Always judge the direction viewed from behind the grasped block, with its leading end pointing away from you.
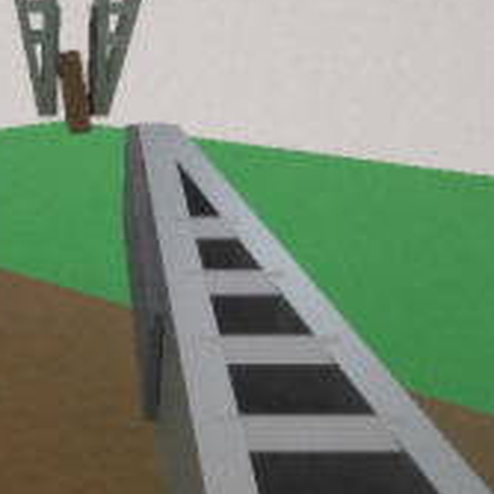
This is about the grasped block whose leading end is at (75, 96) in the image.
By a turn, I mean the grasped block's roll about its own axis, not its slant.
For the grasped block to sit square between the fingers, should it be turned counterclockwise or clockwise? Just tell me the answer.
Counterclockwise
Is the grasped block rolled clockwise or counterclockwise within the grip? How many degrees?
Clockwise, 10.2°
